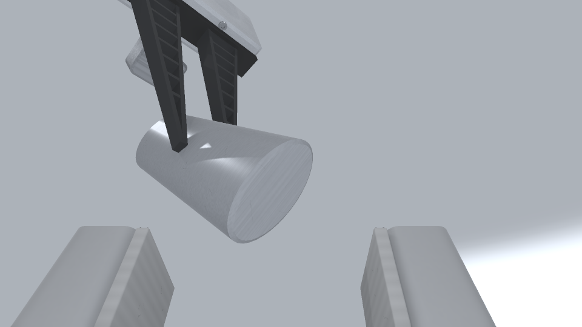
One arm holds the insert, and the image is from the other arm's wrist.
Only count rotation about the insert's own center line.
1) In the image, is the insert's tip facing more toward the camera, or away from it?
Toward
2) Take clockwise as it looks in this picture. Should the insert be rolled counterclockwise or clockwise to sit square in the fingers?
Counterclockwise
